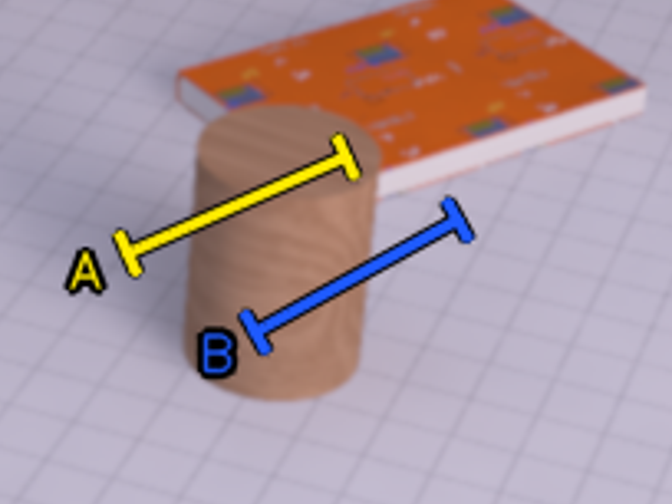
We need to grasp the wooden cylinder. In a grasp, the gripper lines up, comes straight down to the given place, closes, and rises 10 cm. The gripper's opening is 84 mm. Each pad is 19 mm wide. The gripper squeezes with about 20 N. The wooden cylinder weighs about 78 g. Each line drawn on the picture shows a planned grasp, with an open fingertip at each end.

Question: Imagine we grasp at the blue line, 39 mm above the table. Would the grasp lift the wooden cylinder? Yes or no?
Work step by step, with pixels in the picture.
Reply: Open fingertips: (255, 332) and (457, 220)
Way in: clear.
The fingers overlap it by 26 mm from their tips.
They meet a corner or a slope.
That's too steep for friction to hold.
Answer: No
